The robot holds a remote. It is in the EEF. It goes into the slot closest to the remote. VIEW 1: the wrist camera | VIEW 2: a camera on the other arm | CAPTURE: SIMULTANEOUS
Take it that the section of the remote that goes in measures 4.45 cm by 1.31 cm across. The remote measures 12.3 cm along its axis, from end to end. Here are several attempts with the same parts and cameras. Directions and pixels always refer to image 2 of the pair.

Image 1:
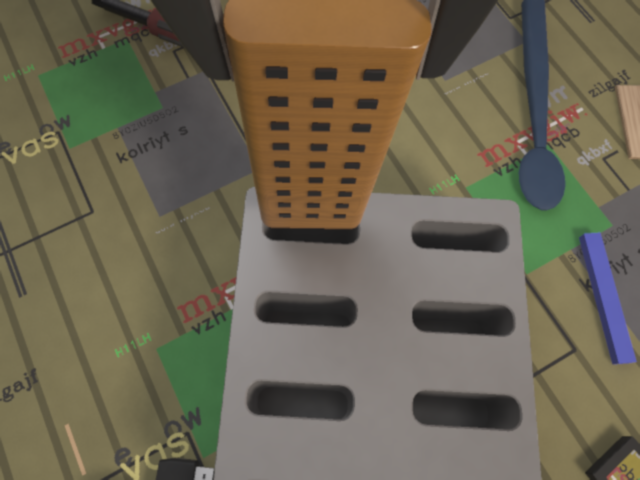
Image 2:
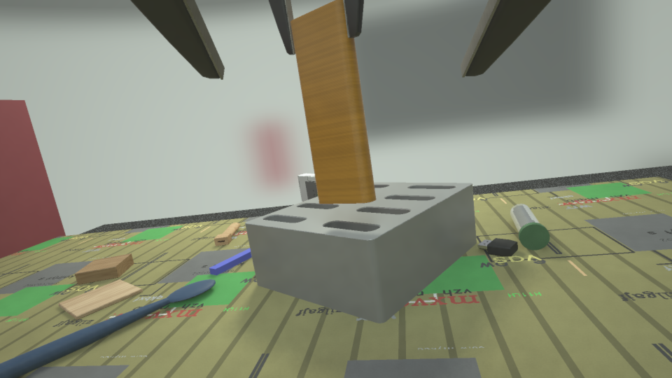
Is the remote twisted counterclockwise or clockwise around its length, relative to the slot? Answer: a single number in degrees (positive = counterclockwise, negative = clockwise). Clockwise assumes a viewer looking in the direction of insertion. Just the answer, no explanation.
3
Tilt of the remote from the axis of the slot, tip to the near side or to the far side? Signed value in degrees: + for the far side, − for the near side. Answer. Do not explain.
-4
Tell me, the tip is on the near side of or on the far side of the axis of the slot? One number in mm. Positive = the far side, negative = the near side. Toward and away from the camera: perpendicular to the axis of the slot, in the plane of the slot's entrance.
0.2
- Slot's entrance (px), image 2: [350, 225]
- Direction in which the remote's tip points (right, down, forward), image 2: [0.15, 0.98, 0.14]

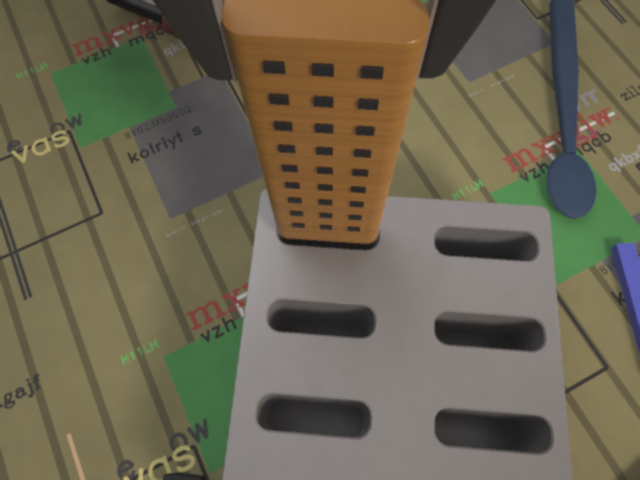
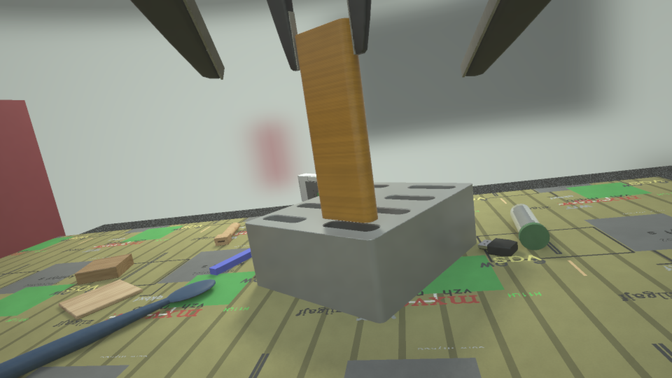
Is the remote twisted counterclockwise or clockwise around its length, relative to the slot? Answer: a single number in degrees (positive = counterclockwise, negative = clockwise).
0
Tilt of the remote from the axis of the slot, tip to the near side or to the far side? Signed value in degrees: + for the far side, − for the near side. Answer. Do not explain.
0
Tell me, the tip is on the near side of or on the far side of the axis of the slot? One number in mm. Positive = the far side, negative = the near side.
-0.2
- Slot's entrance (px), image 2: [350, 225]
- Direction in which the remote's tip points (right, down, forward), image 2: [0.14, 0.97, 0.20]
